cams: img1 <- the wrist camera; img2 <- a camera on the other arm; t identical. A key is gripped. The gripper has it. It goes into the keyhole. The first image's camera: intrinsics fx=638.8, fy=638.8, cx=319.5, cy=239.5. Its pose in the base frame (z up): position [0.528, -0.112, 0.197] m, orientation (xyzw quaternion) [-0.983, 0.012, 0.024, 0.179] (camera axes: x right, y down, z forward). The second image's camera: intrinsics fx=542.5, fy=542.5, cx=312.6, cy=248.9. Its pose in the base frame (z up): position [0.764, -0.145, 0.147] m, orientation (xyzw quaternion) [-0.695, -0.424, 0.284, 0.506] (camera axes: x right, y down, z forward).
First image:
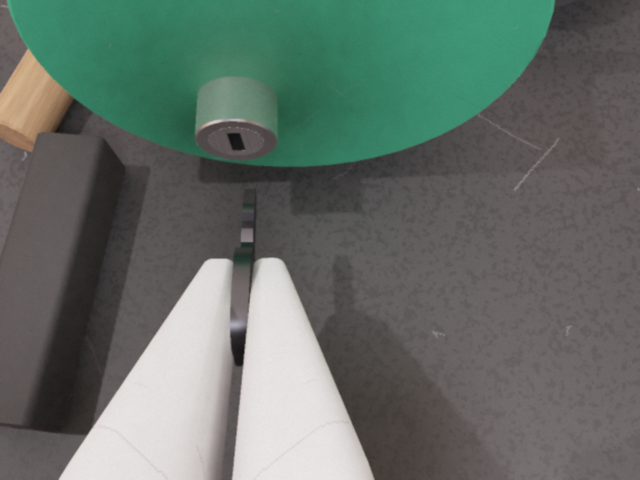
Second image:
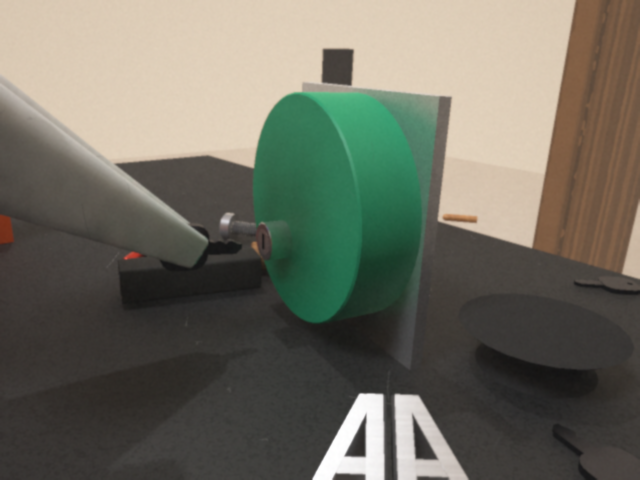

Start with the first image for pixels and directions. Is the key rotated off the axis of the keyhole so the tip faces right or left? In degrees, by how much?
Right, 1°
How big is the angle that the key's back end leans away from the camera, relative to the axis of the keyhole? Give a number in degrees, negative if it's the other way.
-6
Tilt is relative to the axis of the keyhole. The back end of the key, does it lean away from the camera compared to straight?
No
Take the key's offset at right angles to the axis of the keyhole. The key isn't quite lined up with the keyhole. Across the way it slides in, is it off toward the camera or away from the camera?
toward
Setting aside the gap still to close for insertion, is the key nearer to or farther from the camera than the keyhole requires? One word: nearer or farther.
nearer
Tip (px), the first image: (250, 191)
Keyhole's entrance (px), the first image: (236, 141)
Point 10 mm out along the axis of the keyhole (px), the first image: (235, 176)
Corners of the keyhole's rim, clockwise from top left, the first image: (226, 133), (239, 132), (245, 150), (232, 150)
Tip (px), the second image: (241, 245)
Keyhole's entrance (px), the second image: (263, 241)
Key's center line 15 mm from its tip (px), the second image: (214, 246)
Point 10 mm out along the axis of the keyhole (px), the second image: (246, 243)
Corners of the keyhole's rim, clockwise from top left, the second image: (262, 233), (264, 234), (264, 250), (262, 248)
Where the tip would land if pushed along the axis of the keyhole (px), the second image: (266, 242)
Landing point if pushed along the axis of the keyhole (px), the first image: (251, 139)
